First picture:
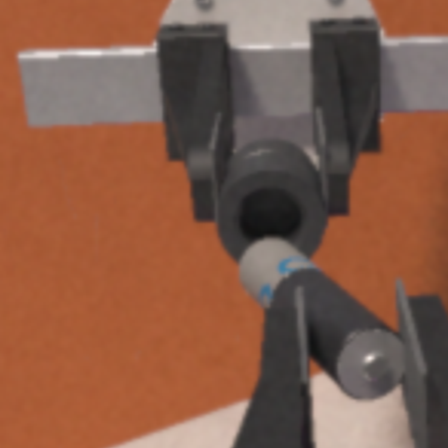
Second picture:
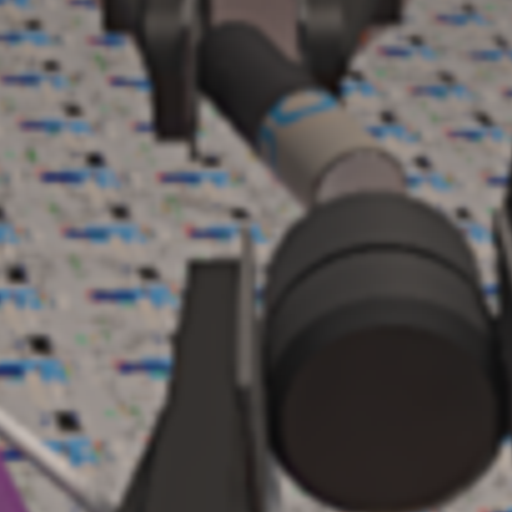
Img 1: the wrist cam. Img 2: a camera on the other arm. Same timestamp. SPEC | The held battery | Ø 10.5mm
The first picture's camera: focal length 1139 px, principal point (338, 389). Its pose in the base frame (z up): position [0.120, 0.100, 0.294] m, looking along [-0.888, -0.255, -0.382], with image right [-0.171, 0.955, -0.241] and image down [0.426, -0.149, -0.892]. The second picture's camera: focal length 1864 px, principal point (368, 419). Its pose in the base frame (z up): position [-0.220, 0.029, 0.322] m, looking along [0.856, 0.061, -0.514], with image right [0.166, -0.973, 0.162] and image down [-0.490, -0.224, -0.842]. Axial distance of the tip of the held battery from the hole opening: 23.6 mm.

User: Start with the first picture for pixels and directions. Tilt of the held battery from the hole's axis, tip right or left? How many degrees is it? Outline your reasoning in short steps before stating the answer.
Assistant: Tip at (269, 269)
30 mm back along its center line: (334, 329)
If it were straight, that would be at (268, 346)
The difference has a component of 65.8 px right
At about 7.23 px/mm, that's 65.8 / 7.23 = 9.1 mm
Its back end leans asin(9.1 / 30) = 18° that way, so its tip points left
Answer: Left, 18 deg
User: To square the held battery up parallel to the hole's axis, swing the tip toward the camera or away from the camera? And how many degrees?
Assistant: Toward, 4 deg
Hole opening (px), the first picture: (271, 223)
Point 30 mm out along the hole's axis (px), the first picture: (270, 284)
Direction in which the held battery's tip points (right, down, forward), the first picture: [-0.35, -0.37, 0.86]
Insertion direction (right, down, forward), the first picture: [-0.05, -0.45, 0.89]
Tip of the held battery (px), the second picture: (361, 197)
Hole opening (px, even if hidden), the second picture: (372, 295)
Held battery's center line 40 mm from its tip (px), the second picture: (240, 72)
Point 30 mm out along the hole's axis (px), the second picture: (356, 176)
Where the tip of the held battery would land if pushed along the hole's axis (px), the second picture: (374, 294)
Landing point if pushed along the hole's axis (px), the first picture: (270, 223)
